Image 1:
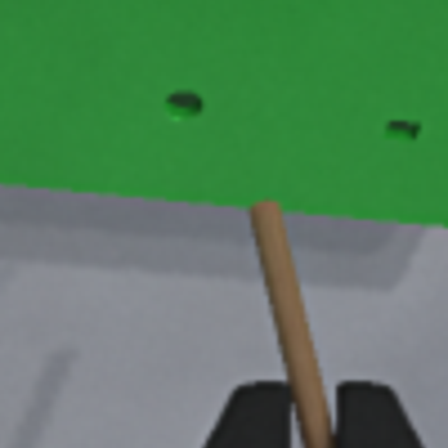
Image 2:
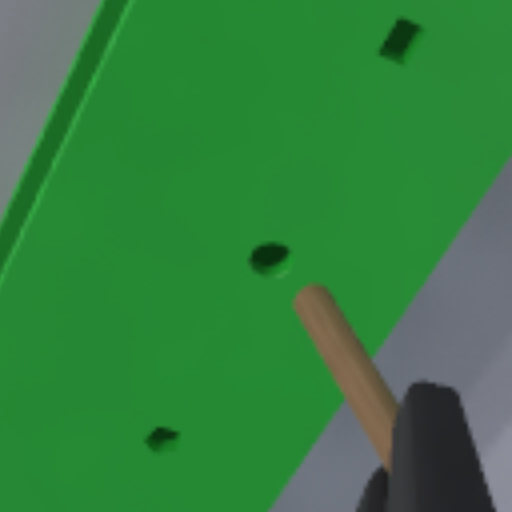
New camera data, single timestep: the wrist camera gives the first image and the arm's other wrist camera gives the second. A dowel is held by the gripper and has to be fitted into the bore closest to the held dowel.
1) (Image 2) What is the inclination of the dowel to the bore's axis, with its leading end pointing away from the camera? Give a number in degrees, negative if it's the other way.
3

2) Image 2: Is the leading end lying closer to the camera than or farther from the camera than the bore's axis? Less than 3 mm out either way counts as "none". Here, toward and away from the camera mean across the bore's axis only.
closer

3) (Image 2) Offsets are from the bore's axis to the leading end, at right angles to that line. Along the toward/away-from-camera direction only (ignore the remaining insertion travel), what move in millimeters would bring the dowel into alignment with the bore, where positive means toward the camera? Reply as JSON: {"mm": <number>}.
{"mm": -8.4}

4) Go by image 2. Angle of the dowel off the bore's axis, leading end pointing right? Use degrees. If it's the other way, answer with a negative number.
-12

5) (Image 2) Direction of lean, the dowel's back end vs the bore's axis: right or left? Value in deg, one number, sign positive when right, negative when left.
12
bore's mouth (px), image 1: (184, 105)
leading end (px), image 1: (263, 208)
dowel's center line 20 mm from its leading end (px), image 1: (297, 348)
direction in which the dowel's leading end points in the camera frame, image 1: [-0.21, -0.88, 0.42]
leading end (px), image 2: (311, 299)
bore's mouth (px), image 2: (271, 260)
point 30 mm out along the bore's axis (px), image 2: (299, 438)
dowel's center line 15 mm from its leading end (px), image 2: (361, 384)
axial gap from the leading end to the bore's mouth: 19.0 mm
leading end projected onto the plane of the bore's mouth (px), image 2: (292, 195)
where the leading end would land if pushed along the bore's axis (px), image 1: (252, 103)

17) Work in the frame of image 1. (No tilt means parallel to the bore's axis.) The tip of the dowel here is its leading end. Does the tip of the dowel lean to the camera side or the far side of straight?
It leans to the camera side, by 11°.

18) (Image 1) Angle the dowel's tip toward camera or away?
away
